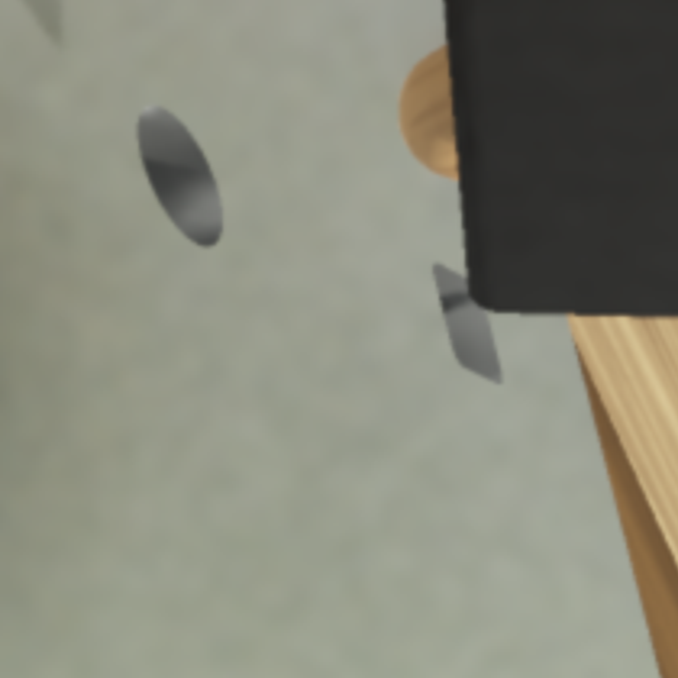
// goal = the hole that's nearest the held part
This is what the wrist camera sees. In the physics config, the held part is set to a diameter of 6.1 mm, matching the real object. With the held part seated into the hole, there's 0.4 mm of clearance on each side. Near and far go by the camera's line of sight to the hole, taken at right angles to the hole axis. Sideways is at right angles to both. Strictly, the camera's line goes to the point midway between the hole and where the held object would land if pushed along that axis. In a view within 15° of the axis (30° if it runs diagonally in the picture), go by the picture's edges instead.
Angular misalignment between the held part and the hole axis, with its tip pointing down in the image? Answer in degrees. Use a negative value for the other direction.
+3

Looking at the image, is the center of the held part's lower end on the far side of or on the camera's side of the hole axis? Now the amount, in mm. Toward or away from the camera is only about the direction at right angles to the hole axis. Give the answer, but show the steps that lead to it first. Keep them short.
Tip at [411, 140], hole at [181, 176]
Gap along the axis ≈ 10.4 mm
Pushed straight in, it lands at [222, 221]
Its miss has a component of 19.0 px away from the camera
Scale that way ≈ 8.82 px/mm
Offset = 19.0 / 8.82 = 2.2 mm
Answer: 2.2 mm to the far side

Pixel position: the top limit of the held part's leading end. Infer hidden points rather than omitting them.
[397, 112]

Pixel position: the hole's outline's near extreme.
[152, 188]

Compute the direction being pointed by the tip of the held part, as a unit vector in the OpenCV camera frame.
[-0.86, 0.30, 0.42]

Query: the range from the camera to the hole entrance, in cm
14.5 cm

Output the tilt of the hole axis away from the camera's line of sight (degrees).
65

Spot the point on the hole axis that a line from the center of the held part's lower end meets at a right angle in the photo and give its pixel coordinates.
[372, 92]
